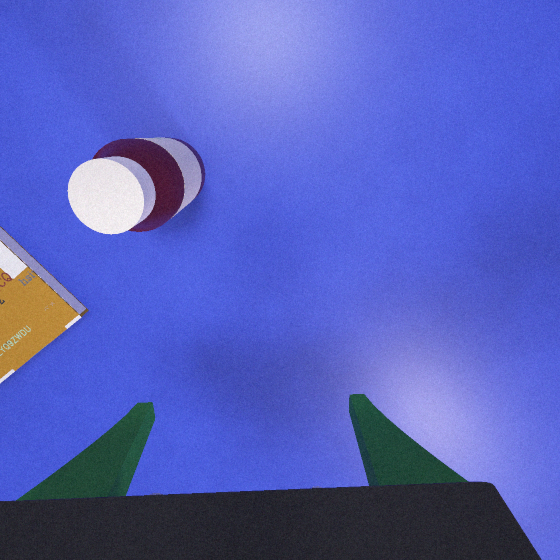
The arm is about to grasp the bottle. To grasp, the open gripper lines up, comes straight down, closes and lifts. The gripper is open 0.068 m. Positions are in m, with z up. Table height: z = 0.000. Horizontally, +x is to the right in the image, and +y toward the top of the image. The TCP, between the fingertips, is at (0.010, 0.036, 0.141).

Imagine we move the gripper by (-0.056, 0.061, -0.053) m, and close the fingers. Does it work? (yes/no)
yes

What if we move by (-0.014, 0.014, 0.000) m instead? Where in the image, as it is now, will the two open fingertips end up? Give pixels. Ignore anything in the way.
(107, 376) and (310, 368)

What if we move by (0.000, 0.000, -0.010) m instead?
(161, 391) and (343, 384)

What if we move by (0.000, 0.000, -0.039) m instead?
(178, 351) and (332, 346)

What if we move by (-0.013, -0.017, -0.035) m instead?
(150, 389) and (302, 383)

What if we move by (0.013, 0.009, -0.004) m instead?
(192, 379) and (386, 372)

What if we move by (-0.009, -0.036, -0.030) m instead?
(160, 431) and (311, 425)

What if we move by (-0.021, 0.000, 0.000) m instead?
(94, 410) and (290, 402)

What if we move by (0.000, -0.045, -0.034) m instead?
(184, 440) and (329, 434)
